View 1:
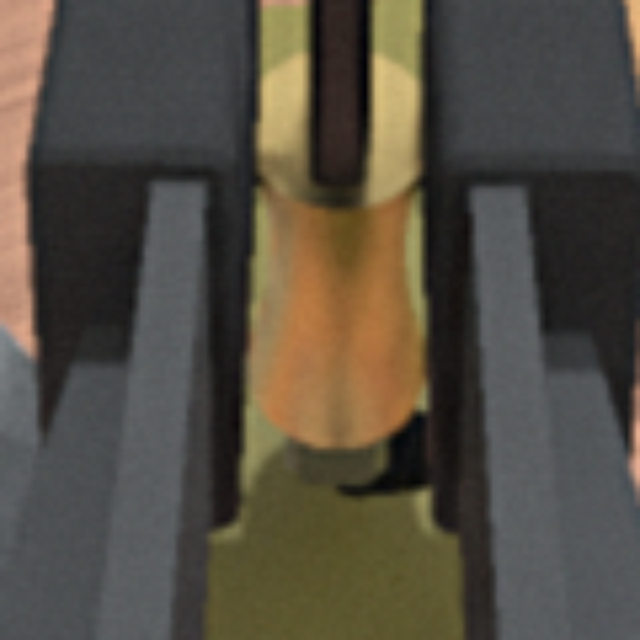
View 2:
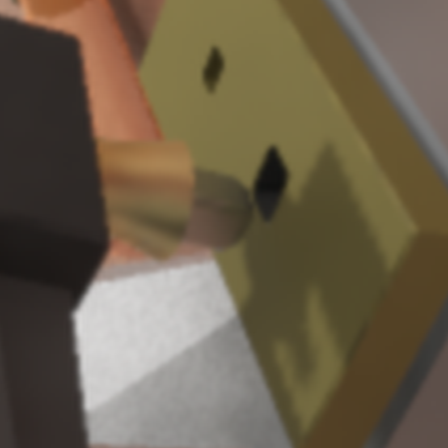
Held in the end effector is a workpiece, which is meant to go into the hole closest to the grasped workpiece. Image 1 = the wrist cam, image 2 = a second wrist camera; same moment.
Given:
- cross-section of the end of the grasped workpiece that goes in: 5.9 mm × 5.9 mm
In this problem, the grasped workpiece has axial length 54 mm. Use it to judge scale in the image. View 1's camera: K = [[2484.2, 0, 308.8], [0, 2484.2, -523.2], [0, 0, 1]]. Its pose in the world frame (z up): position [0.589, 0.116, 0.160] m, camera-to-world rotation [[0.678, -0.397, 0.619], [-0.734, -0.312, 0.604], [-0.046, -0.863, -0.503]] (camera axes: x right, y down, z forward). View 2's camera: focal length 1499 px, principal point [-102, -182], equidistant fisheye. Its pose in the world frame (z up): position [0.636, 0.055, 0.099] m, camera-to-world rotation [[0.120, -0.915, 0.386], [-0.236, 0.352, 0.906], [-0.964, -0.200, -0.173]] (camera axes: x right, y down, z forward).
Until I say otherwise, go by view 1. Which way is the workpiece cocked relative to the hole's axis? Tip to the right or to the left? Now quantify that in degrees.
3° left
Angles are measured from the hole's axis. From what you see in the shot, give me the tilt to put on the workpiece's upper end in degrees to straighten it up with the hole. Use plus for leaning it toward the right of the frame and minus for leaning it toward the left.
-3°
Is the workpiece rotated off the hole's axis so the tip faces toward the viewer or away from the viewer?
toward
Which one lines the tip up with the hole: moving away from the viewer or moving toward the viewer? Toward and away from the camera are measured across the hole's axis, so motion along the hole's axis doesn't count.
away
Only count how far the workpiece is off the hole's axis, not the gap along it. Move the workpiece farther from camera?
Yes
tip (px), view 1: [335, 455]
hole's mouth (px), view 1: [382, 451]
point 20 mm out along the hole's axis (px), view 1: [371, 216]
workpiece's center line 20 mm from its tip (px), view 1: [338, 193]
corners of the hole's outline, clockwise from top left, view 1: [326, 412], [428, 404], [439, 491], [333, 499]
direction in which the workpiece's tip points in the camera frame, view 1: [0.00, 0.90, 0.43]
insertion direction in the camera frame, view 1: [0.05, 0.86, 0.50]
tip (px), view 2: [241, 217]
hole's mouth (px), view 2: [270, 183]
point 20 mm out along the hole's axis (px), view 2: [78, 156]
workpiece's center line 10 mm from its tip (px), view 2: [146, 195]
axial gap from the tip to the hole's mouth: 0.26 cm
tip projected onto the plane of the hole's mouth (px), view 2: [265, 220]
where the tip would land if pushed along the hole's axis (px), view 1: [337, 485]
